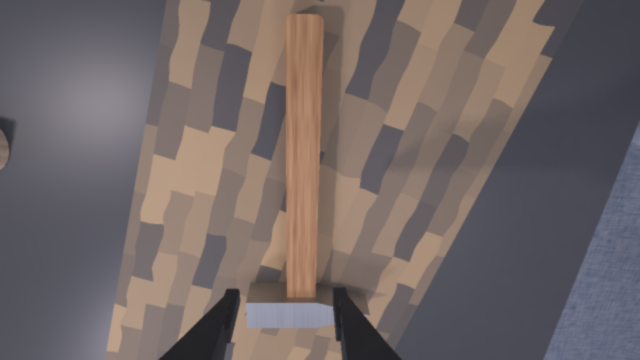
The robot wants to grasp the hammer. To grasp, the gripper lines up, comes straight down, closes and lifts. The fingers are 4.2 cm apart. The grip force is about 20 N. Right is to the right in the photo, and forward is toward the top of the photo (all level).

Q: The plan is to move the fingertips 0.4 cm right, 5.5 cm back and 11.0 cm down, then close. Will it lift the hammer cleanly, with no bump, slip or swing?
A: Yes.

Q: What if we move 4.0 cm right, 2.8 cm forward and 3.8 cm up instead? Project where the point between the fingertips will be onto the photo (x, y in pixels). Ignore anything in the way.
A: [395, 299]

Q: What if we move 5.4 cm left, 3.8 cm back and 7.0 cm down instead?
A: [211, 272]

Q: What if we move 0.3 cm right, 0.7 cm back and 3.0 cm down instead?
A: [295, 267]

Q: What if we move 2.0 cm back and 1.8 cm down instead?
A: [289, 303]

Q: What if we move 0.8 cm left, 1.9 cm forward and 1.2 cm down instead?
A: [269, 245]

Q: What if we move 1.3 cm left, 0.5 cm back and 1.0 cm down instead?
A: [261, 290]
